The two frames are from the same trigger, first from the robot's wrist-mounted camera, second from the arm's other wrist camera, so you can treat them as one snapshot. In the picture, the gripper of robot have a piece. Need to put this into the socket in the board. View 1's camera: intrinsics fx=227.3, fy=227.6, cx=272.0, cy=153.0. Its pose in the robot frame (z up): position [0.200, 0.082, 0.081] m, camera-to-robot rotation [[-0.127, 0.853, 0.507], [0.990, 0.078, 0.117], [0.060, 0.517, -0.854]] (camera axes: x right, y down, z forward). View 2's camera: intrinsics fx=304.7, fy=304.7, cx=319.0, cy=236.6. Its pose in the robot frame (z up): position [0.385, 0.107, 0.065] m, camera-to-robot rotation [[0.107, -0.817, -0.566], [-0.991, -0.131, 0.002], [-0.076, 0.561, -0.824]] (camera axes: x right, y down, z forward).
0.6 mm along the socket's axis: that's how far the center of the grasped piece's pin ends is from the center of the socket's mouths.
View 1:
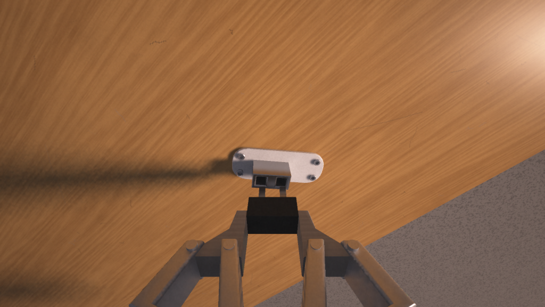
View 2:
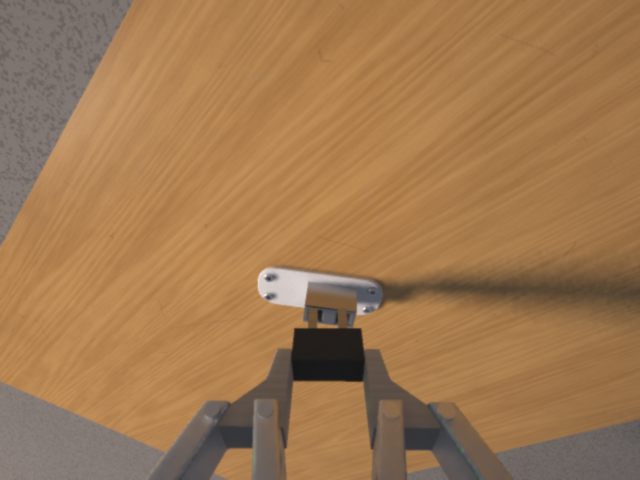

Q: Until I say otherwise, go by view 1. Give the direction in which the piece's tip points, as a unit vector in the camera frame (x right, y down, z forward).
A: [0.00, -0.52, 0.86]
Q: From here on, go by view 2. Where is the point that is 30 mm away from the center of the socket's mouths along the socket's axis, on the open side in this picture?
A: (325, 383)
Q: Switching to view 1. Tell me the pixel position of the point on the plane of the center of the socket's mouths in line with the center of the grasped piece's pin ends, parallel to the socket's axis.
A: (272, 188)
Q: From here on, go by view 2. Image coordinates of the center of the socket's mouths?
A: (329, 317)
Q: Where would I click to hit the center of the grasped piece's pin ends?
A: (327, 311)
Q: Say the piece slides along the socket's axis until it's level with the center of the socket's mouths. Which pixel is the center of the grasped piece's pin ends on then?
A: (327, 309)
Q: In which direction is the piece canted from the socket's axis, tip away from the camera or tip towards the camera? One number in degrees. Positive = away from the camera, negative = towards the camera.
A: 0
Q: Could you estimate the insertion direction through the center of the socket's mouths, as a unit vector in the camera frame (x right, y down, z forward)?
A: [0.08, -0.56, 0.82]
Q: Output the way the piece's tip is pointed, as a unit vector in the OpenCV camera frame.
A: [0.02, -0.56, 0.83]
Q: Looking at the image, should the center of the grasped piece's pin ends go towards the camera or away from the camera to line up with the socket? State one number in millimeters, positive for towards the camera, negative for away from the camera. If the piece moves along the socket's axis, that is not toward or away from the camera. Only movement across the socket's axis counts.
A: -4
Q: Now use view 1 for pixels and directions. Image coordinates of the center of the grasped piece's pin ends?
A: (272, 188)
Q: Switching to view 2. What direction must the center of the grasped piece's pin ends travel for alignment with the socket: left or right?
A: right
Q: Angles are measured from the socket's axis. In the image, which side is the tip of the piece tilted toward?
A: Left
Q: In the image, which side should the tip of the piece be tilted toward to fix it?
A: Right
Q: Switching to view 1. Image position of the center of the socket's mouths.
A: (271, 182)
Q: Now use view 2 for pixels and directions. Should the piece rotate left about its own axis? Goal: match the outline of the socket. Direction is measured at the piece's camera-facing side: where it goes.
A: no
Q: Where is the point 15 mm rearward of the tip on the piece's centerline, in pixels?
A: (327, 340)
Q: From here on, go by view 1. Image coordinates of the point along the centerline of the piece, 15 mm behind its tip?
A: (272, 207)
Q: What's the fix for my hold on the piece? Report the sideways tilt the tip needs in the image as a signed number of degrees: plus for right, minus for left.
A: -3°
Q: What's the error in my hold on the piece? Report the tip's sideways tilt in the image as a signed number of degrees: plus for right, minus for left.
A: 3°
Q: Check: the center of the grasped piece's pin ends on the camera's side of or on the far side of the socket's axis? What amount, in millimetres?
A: 5 mm to the far side
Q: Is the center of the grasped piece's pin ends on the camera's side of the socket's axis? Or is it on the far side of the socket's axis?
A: far side
